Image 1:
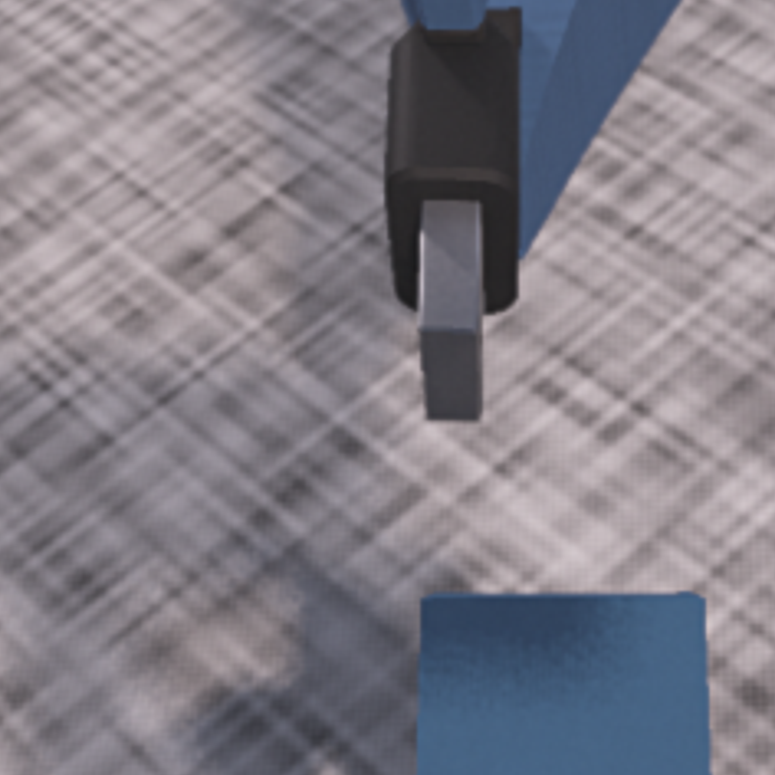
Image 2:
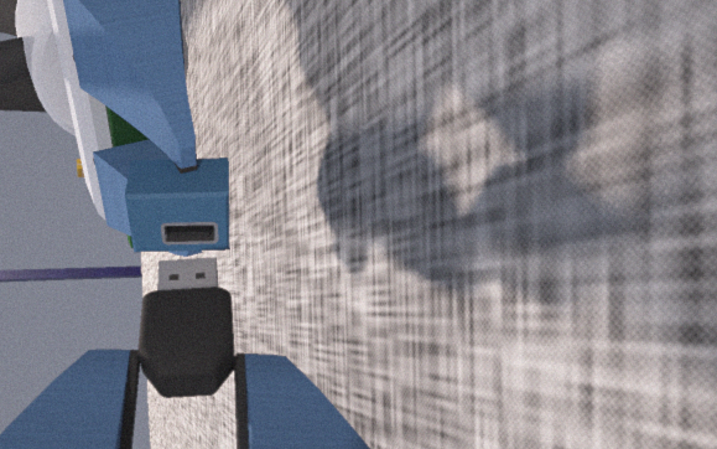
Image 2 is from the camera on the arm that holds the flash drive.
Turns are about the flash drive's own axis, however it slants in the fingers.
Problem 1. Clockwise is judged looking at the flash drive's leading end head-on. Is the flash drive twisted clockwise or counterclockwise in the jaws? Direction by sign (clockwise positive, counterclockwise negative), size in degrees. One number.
6.7
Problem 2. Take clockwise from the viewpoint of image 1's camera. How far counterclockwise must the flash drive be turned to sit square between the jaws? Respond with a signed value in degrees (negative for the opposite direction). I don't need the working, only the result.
6.7
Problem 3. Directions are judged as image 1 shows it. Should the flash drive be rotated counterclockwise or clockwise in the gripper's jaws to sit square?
counterclockwise
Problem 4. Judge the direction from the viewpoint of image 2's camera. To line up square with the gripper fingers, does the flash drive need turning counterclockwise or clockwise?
clockwise
